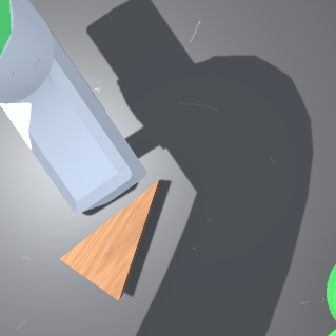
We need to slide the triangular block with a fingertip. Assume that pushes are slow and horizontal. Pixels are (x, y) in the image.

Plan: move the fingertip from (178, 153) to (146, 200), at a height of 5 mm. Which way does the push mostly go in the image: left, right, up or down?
down

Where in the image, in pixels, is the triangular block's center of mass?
(115, 244)

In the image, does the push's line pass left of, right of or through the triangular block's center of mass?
Through it

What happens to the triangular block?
It slides along with almost no turn.
